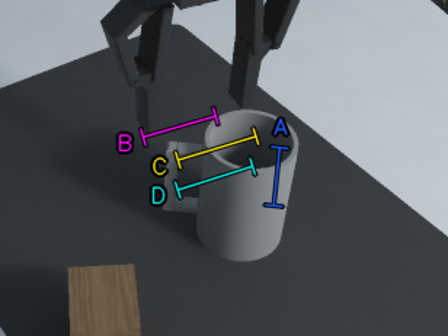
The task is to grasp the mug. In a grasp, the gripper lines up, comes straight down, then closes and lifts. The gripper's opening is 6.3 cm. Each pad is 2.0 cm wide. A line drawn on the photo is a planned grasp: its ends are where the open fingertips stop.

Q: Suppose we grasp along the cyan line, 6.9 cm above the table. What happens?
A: It's held firmly, and lifts cleanly.
